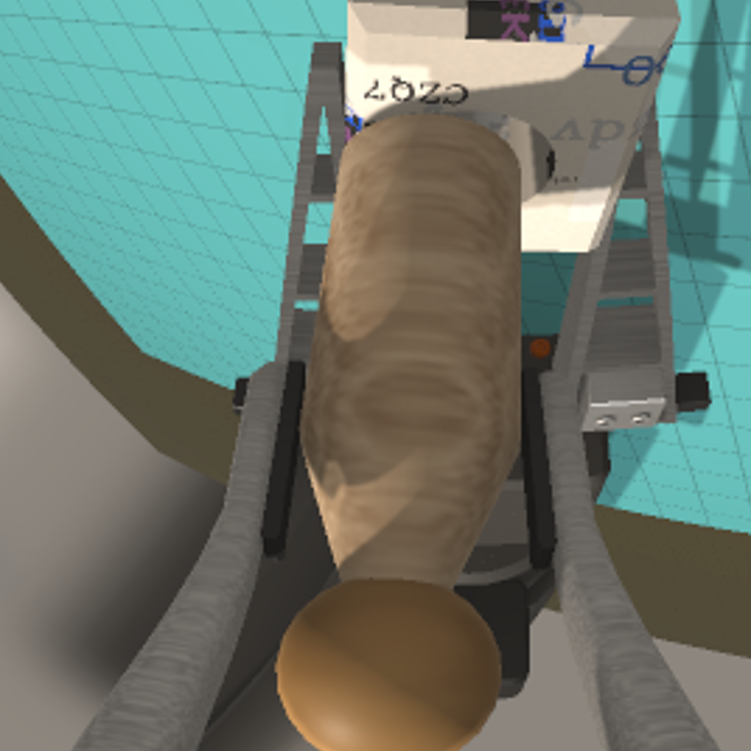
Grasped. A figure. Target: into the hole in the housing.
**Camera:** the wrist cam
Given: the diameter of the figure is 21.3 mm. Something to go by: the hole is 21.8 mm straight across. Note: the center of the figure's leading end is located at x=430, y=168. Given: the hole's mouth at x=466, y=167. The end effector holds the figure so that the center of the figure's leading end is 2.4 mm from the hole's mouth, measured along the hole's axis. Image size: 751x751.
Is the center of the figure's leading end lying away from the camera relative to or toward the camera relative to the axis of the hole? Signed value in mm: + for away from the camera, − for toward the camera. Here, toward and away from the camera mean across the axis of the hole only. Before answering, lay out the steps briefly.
Leading end at x=430, y=168, hole at x=466, y=167
Gap along the axis ≈ 2.4 mm
Pushed straight in, it lands at x=430, y=152
Its miss has a component of 14.6 px toward the camera
Scale that way ≈ 4.93 px/mm
Offset = 14.6 / 4.93 = 3.0 mm
Answer: -3.0
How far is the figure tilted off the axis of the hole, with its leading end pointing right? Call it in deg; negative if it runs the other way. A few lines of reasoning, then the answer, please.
Leading end at x=430, y=168
50 mm back along its center line: x=396, y=588
If it were straight, that would be at x=420, y=589
The difference has a component of 23.7 px left
At about 11.32 px/mm, that's 23.7 / 11.32 = 2.1 mm
Its rear end leans asin(2.1 / 50) = 2° that way, so its leading end points right
Answer: 2
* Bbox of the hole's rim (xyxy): [378, 110, 555, 216]
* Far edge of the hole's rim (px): x=465, y=216
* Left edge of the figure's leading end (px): x=345, y=164
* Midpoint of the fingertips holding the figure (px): x=412, y=381
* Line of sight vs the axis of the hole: 53°
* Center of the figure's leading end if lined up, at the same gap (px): x=467, y=182
